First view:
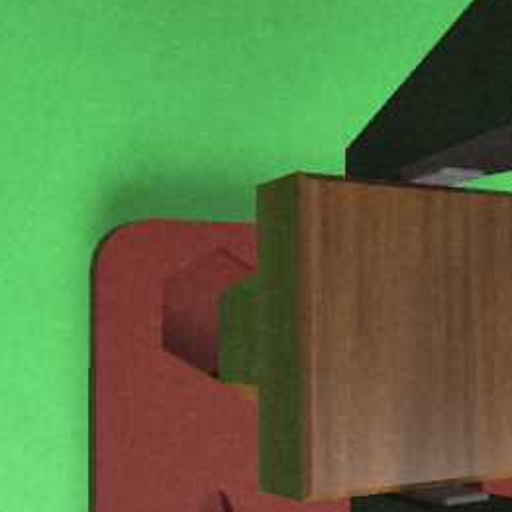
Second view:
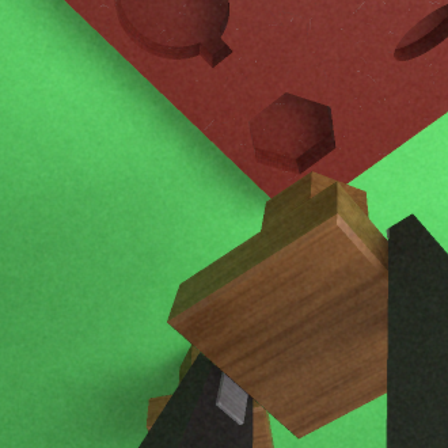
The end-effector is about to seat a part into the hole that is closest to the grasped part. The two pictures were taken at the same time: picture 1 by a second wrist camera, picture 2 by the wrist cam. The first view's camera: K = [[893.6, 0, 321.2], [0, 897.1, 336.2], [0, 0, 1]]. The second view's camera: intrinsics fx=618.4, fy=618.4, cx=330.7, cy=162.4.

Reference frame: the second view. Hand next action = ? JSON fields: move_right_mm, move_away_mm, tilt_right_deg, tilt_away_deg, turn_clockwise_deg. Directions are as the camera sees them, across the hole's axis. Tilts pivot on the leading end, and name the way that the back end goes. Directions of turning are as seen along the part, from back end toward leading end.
{"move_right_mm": -1.5, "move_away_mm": -0.6, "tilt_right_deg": 9, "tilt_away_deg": 6, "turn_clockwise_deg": 0}
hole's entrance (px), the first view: (220, 314)
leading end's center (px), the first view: (283, 337)
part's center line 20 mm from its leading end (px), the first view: (347, 336)
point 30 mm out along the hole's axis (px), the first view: (263, 324)
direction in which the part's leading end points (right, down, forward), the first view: [-0.51, 0.01, 0.86]
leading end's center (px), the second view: (319, 221)
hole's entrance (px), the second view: (293, 135)
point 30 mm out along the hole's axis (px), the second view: (305, 188)
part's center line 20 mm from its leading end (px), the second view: (318, 271)
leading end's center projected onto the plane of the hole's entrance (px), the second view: (298, 135)
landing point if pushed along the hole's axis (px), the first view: (214, 319)

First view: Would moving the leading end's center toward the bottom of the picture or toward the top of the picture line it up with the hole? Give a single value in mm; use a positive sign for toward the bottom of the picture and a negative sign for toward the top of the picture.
-1.3

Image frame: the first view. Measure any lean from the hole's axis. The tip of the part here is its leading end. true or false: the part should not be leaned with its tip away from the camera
false

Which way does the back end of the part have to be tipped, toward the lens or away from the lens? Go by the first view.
Toward the lens
